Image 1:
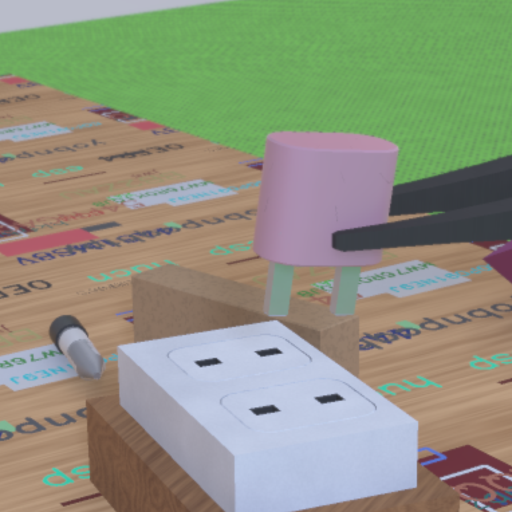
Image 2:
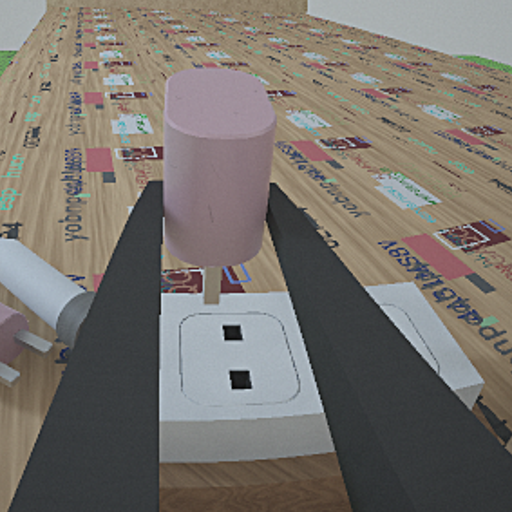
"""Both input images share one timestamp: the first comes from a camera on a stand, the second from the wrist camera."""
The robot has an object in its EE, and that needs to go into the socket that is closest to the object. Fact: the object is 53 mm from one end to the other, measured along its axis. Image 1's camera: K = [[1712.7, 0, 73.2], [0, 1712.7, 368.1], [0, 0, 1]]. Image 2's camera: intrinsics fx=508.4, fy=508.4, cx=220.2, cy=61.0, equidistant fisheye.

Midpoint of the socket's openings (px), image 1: [297, 404]
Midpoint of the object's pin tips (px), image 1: [308, 314]
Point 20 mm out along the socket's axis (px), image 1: [297, 344]
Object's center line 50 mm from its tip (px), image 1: [331, 149]
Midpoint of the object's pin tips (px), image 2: [208, 269]
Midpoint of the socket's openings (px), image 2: [236, 355]
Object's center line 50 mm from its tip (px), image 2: [217, 107]
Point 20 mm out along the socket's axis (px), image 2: [241, 307]
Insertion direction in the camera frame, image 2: [-0.06, 0.98, 0.19]
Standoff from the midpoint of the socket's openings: 33.0 mm
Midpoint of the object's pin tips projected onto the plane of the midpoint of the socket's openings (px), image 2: [203, 353]
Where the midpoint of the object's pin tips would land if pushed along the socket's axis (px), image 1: [308, 416]
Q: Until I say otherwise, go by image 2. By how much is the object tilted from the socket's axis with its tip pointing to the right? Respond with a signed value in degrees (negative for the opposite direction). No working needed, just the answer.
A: -0.3
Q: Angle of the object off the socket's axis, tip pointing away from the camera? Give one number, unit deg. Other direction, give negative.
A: 8.2
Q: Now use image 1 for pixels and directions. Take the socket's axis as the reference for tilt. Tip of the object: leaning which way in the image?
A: Left
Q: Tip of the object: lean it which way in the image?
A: Right
